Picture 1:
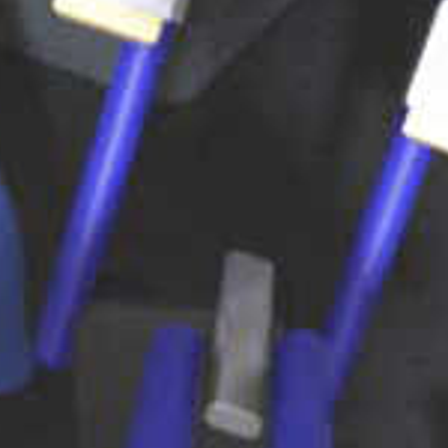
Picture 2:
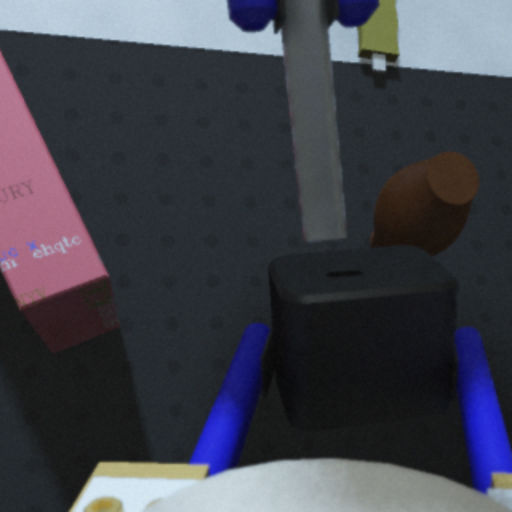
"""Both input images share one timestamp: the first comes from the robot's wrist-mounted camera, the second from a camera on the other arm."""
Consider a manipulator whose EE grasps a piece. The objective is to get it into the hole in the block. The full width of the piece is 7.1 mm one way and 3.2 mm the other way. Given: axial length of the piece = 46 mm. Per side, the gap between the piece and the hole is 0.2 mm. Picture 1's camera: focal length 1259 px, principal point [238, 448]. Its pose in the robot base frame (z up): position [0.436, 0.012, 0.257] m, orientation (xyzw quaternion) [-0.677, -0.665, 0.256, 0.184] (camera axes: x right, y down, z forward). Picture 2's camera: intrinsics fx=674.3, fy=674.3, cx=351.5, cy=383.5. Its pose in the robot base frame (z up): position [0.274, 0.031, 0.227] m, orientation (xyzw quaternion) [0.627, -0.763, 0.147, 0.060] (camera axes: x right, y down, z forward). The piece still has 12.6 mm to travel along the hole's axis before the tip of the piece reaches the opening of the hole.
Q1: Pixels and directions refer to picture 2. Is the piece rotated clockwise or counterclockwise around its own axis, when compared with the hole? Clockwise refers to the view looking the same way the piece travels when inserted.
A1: clockwise
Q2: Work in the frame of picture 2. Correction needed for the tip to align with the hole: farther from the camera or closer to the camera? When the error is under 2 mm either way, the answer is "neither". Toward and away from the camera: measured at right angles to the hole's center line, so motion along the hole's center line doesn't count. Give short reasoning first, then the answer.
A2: Picture 2: tip at [325, 241], hole at [344, 273]
Picture 1: tip at [249, 265], hole at [202, 374]
Let g be the gap along the axis, d the offset away from picture 2's camera, and s the offset to the right in picture 2
s ≈ -3.1 mm
In picture 2 it looks 5.2 mm out along the axis: 0.95 g + 0.31 d = 5.2
In picture 1 it looks -17.2 mm out along the axis: 0.29 g + 0.95 d + 0.09 s = -17.2
Solving: g = 12.5 mm, d = -21.6 mm
=> farther
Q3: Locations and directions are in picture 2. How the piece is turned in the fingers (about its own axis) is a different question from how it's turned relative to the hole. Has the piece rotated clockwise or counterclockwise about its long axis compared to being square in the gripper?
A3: clockwise
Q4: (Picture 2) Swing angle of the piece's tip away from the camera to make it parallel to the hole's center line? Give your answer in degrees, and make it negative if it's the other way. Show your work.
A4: If it were straight, the piece would be seen about 74° from end-on
It's seen about 86° from end-on
Its tail end leans 86 - 74 = 12° farther from the camera, so its tip points closer to the camera
=> 12
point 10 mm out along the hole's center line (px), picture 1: [195, 392]
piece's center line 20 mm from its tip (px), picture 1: [243, 325]
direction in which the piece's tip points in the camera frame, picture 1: [0.05, -0.51, 0.86]
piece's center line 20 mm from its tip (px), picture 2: [312, 108]
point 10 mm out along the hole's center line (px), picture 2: [343, 223]
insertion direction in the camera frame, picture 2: [0.01, 0.89, 0.46]
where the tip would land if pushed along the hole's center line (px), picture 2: [328, 314]
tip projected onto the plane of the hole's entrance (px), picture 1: [254, 249]
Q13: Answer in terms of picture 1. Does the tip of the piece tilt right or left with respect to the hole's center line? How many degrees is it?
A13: 1° left
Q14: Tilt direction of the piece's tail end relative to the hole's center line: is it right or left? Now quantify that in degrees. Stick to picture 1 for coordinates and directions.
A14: 1° right
